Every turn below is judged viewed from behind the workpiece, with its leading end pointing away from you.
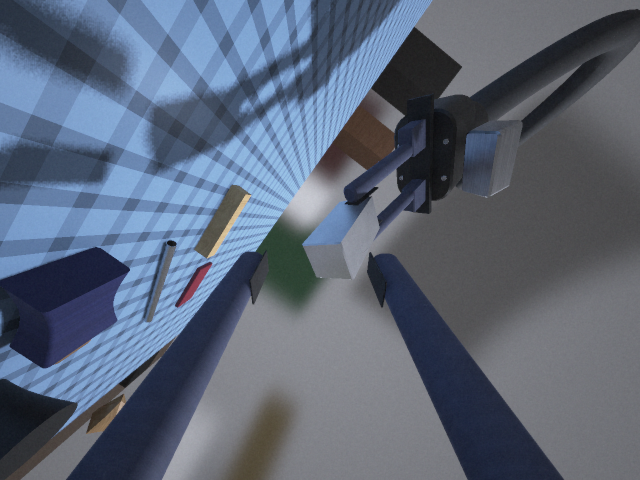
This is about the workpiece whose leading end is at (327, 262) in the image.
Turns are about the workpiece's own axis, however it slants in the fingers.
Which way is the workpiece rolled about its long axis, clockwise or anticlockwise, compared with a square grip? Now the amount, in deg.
Clockwise, 6°

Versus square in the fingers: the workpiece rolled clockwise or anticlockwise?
Clockwise
